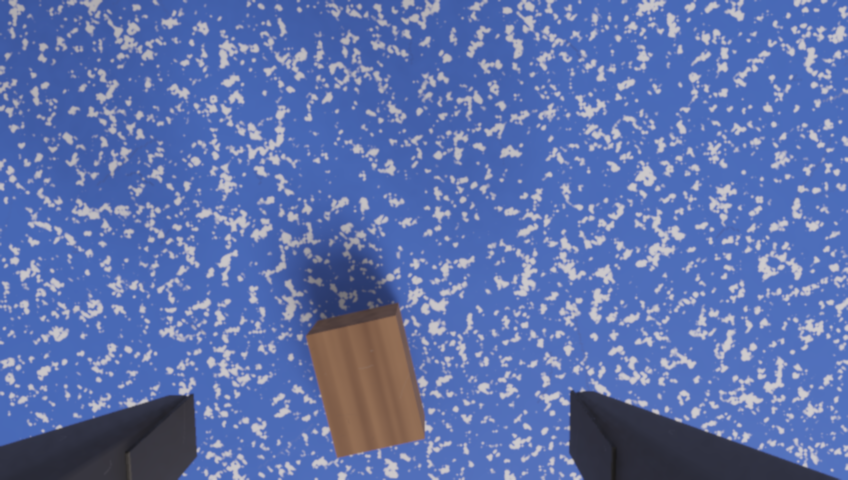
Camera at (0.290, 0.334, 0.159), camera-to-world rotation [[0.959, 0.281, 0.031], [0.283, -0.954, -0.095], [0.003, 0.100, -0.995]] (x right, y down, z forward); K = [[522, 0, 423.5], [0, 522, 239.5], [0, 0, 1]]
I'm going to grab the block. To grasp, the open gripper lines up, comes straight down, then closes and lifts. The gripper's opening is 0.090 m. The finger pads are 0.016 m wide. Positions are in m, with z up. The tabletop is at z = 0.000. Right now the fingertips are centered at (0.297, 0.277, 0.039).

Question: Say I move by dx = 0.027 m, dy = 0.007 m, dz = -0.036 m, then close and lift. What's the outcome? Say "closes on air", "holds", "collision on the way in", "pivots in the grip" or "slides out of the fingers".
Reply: collision on the way in

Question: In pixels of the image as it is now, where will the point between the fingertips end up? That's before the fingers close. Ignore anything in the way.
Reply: (482, 373)

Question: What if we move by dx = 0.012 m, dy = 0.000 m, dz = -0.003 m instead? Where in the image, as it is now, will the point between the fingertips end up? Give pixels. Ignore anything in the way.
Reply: (429, 430)

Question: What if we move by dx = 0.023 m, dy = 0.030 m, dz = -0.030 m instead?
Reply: (495, 306)
